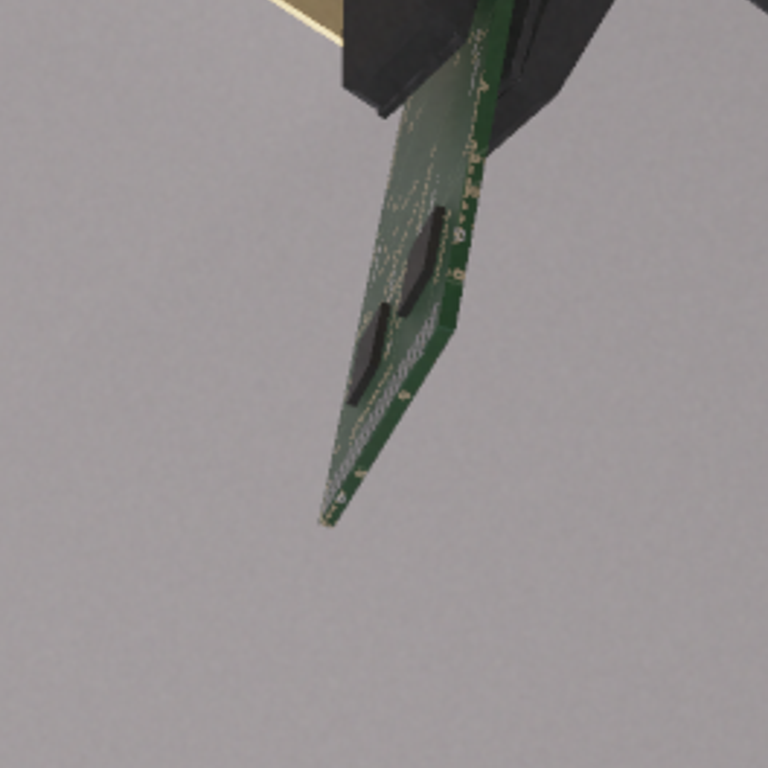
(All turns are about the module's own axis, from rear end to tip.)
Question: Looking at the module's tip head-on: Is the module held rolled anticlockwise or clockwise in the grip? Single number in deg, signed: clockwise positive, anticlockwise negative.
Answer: -16
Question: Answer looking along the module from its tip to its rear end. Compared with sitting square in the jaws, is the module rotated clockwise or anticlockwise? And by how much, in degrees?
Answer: anticlockwise, 16°
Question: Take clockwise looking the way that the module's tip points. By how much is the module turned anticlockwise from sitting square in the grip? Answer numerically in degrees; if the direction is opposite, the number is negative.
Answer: -16
